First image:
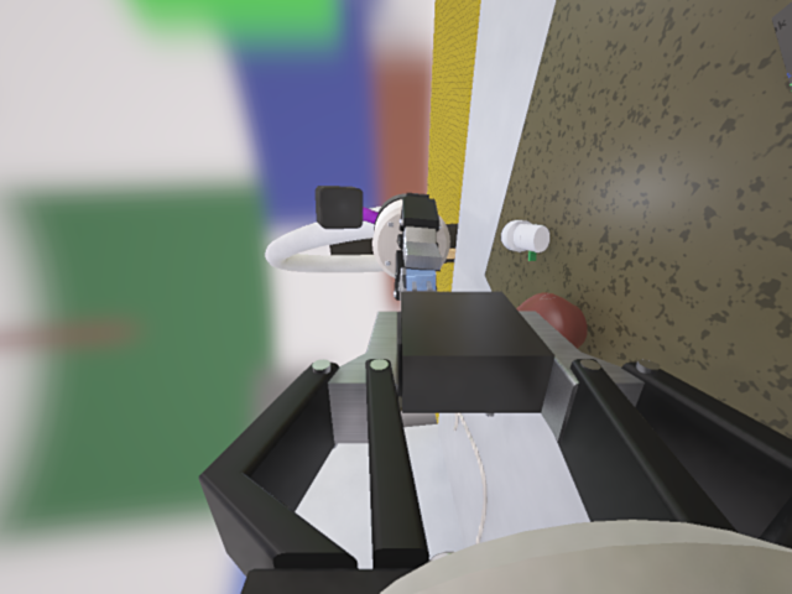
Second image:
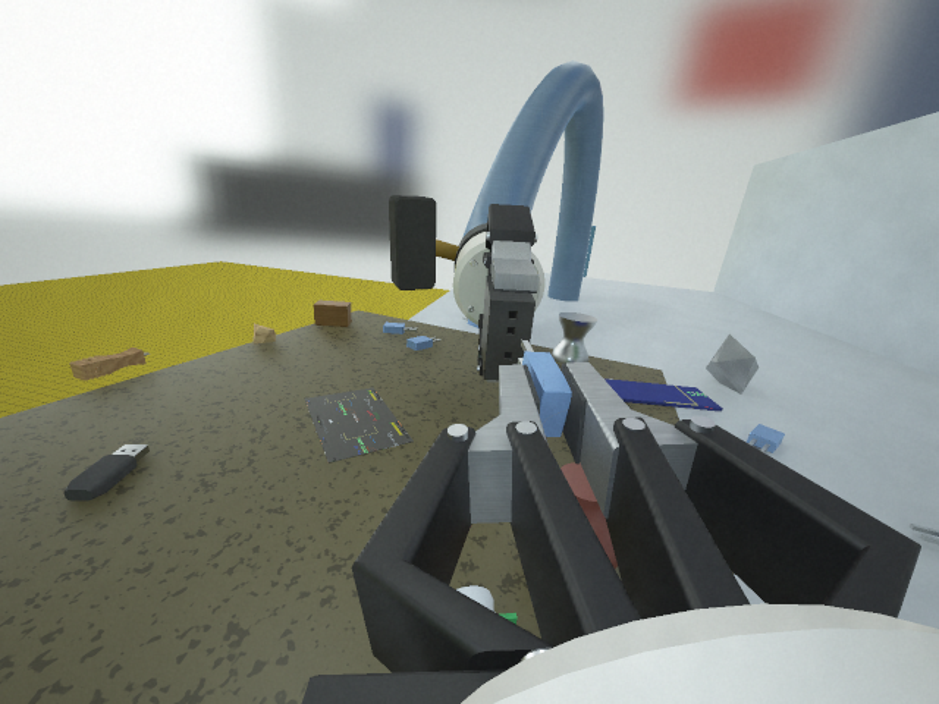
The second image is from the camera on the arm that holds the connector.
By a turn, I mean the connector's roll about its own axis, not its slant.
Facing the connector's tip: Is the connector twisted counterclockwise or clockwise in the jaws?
Counterclockwise

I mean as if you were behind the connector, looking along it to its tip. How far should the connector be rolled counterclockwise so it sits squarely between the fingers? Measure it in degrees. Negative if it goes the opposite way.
+8

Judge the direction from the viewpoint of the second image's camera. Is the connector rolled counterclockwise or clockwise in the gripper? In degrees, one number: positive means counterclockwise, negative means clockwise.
-8
